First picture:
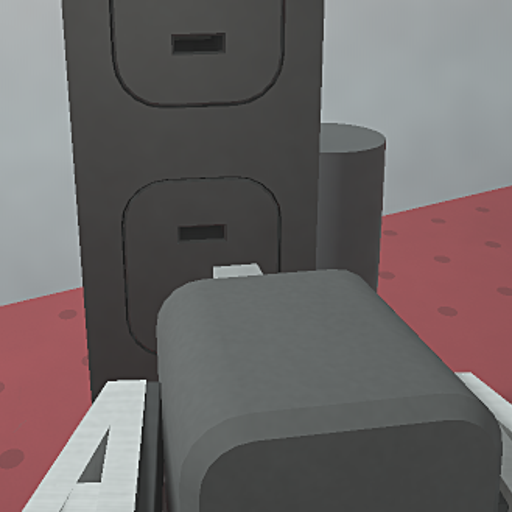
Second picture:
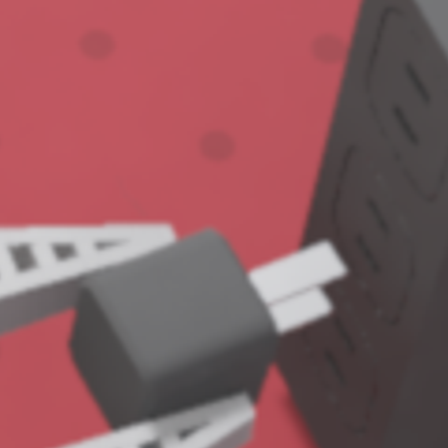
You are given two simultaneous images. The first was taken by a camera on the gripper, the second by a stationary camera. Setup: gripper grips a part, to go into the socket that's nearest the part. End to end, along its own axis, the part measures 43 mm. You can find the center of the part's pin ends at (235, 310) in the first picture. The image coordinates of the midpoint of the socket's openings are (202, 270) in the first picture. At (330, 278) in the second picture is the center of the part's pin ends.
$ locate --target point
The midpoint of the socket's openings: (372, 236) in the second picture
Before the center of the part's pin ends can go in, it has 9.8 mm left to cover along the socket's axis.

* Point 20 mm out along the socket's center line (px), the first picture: (216, 343)
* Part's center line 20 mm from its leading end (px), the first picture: (270, 393)
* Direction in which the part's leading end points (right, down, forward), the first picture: [-0.12, -0.19, 0.97]
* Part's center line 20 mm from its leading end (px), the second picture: (227, 319)
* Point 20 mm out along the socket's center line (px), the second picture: (266, 274)
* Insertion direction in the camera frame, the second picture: [0.93, -0.33, 0.19]
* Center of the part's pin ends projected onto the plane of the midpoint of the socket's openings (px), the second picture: (381, 259)
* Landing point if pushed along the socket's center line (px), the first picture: (226, 278)
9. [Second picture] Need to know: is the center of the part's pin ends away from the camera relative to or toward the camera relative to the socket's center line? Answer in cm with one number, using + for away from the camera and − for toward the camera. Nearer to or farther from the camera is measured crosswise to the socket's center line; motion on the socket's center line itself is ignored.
-0.02
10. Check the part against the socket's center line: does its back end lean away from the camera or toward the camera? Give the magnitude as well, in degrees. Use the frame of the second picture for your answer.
Toward, 4.8 deg
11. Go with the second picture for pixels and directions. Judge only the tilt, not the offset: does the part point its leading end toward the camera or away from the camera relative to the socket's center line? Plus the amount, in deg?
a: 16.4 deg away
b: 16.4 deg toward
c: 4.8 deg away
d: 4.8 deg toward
c
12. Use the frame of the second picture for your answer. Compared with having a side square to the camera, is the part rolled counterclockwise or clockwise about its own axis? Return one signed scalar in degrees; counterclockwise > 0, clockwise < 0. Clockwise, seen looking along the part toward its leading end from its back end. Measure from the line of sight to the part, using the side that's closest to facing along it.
+23.5
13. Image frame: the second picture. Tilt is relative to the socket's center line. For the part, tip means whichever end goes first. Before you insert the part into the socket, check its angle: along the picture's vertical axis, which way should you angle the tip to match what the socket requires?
Down
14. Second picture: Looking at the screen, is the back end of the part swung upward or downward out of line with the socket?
downward
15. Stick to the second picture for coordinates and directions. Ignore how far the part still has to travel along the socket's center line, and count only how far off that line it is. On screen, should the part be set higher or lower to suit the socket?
higher
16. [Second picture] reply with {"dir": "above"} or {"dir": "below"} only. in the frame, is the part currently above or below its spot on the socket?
{"dir": "below"}
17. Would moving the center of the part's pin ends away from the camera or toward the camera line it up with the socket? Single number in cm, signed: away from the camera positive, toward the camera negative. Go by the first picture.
-0.22
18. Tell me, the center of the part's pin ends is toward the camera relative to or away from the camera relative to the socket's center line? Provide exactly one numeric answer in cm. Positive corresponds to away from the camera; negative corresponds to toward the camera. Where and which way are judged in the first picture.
+0.22
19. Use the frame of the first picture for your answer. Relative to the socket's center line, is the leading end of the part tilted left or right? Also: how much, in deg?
Left, 4.2 deg
